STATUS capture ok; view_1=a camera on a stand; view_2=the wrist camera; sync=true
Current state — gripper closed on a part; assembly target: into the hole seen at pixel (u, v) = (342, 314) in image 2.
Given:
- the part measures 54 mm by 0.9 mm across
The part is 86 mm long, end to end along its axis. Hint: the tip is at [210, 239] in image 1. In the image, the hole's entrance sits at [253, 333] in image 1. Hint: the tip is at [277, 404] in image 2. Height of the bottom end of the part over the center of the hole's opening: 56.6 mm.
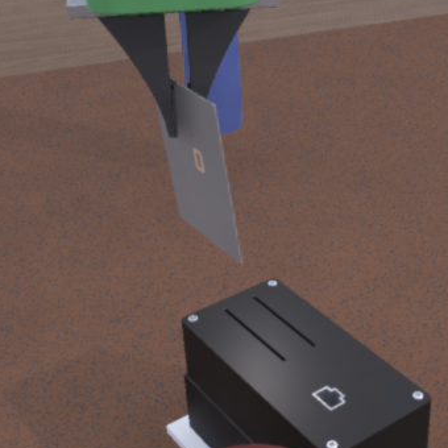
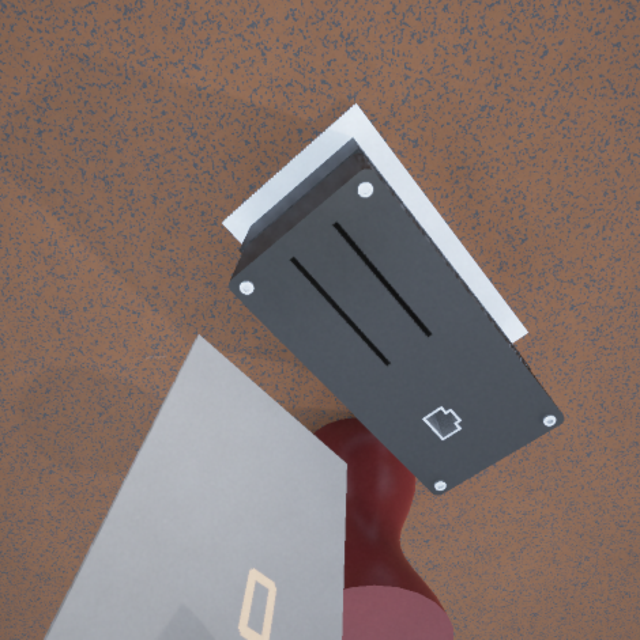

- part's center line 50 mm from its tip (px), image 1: [193, 154]
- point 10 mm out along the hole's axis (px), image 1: [252, 318]
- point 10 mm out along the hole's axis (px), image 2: [344, 327]
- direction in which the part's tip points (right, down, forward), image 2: [0.07, -0.51, 0.86]
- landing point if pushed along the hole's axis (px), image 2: [289, 311]
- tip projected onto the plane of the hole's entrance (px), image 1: [217, 331]

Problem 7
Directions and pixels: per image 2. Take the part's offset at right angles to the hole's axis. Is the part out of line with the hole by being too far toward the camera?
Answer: Yes

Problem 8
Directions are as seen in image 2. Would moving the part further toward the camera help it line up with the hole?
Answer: No

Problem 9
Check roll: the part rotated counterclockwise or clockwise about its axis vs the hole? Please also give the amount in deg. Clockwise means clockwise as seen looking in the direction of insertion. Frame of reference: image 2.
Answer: counterclockwise, 1 degree

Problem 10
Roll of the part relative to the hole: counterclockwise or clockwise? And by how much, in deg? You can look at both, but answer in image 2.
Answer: counterclockwise, 1 degree

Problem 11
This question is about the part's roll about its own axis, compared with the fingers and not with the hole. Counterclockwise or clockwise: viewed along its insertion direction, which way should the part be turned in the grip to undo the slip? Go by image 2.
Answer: It should be turned clockwise in the grip.

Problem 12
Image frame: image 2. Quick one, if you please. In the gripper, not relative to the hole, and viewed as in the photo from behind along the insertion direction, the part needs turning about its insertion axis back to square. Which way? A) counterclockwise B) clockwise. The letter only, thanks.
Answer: B

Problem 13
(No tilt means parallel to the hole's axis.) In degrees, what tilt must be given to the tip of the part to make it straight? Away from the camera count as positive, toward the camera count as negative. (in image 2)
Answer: +6°
